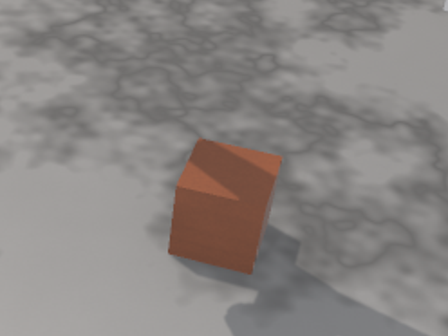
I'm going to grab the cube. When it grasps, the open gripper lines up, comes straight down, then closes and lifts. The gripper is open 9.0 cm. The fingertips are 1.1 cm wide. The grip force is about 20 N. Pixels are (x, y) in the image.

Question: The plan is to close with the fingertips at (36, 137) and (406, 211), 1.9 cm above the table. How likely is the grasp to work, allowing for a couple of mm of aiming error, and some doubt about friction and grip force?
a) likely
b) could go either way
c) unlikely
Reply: b
